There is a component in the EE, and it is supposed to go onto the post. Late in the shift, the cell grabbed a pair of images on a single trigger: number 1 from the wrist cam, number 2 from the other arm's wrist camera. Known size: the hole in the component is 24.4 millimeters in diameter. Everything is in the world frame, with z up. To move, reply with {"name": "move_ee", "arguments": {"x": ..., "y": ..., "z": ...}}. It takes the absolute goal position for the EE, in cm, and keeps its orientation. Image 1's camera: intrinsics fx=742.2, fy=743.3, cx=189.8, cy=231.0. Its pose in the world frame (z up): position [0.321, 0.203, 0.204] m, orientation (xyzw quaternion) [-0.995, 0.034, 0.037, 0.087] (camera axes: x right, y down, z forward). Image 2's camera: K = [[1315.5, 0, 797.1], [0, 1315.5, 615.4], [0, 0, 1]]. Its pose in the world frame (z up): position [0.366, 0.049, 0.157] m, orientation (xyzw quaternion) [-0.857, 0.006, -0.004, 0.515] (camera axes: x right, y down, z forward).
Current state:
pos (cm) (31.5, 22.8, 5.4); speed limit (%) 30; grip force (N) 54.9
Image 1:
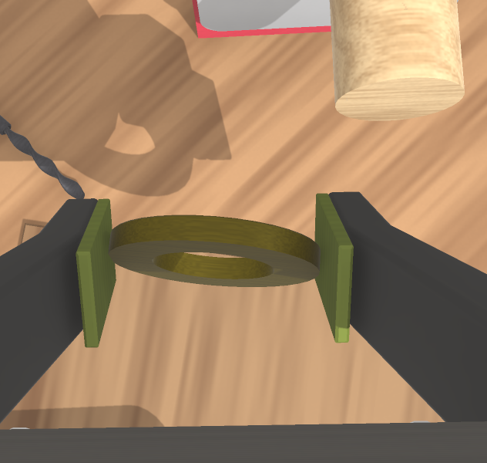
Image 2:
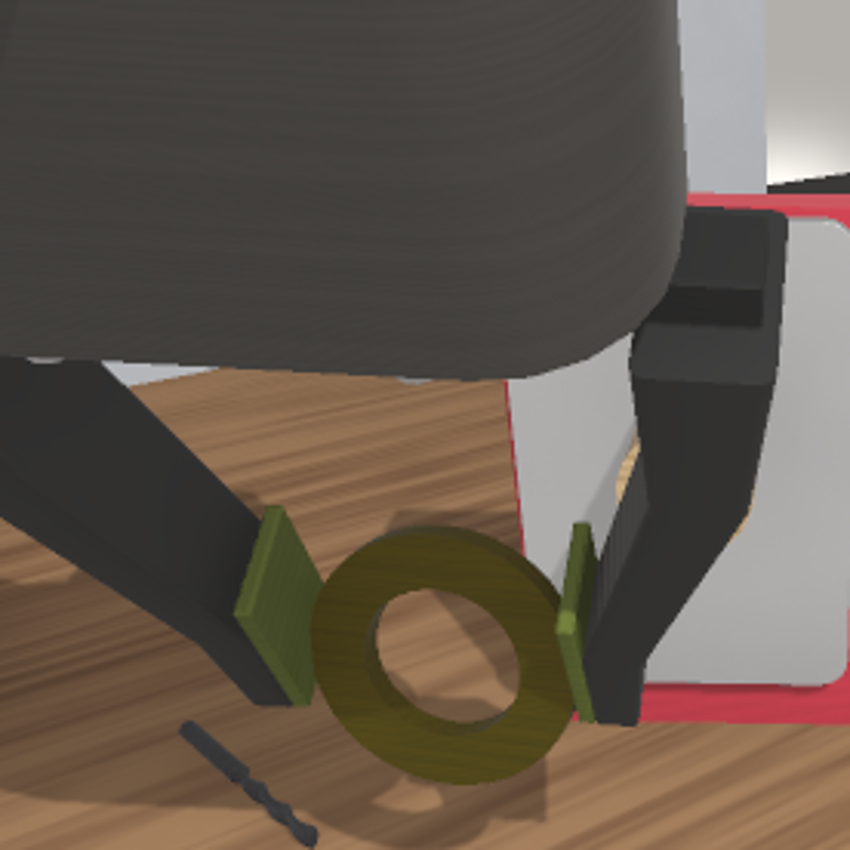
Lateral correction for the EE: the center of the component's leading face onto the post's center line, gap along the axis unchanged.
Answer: {"name": "move_ee", "arguments": {"x": 34.9, "y": 22.6, "z": 7.2}}
